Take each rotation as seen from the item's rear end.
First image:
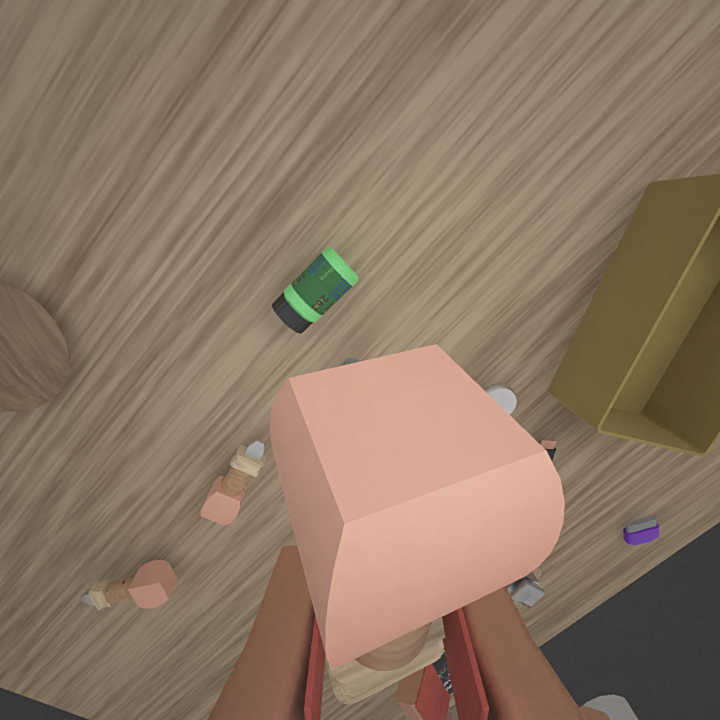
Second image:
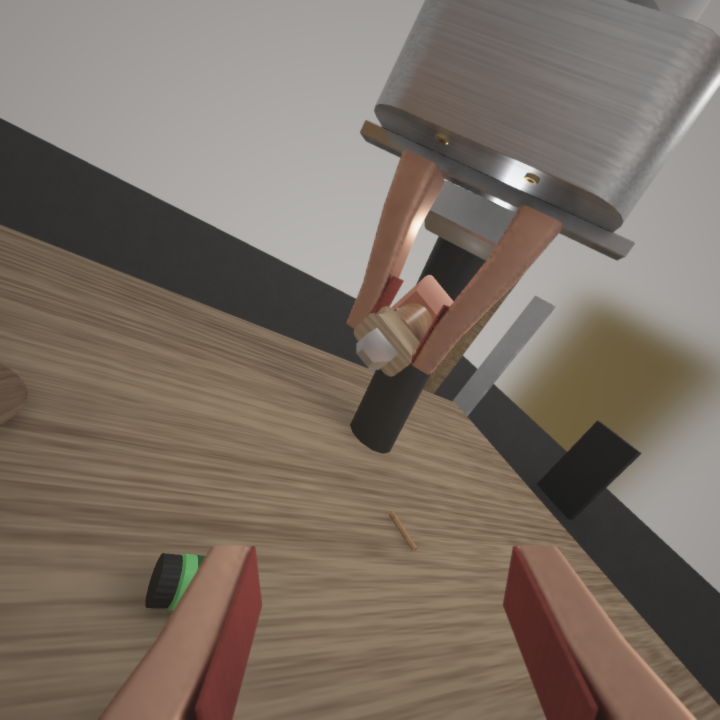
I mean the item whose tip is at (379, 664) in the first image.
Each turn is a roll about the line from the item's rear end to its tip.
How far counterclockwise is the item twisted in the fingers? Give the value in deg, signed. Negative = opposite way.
21

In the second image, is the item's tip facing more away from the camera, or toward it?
Toward

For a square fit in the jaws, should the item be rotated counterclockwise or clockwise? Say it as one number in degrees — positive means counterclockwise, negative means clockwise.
-21
